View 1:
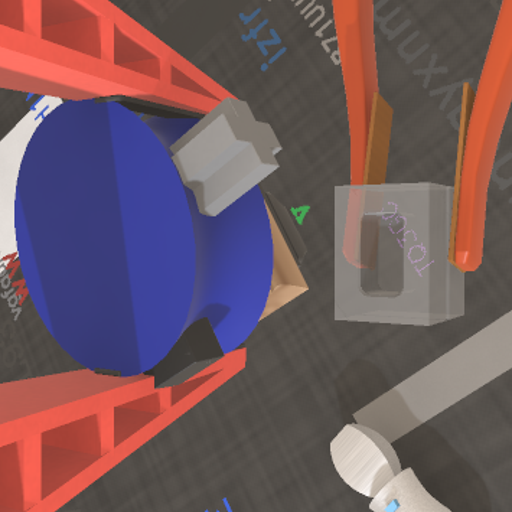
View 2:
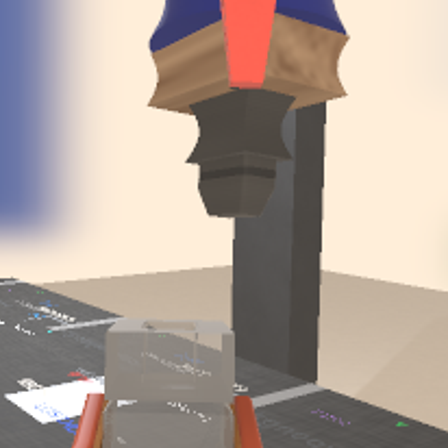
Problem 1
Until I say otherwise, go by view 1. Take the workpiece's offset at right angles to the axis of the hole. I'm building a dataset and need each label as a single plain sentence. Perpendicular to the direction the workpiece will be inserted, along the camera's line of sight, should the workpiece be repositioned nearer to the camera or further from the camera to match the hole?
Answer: It should be repositioned nearer to the camera.
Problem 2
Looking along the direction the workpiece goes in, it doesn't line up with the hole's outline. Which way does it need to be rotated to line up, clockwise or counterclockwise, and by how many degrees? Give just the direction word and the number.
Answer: clockwise 30.8
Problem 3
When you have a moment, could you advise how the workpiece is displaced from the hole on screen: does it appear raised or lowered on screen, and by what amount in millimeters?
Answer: Raised, 4 mm
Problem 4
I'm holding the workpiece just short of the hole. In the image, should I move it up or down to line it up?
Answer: down
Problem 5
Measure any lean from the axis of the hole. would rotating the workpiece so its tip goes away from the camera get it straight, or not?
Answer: yes
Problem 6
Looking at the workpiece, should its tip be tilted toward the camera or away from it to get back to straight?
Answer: away
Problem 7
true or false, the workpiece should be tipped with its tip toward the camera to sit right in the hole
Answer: false
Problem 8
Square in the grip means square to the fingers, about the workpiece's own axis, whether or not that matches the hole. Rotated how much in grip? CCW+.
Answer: +30.8°
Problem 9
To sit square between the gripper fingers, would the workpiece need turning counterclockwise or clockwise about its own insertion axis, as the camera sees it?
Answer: Clockwise
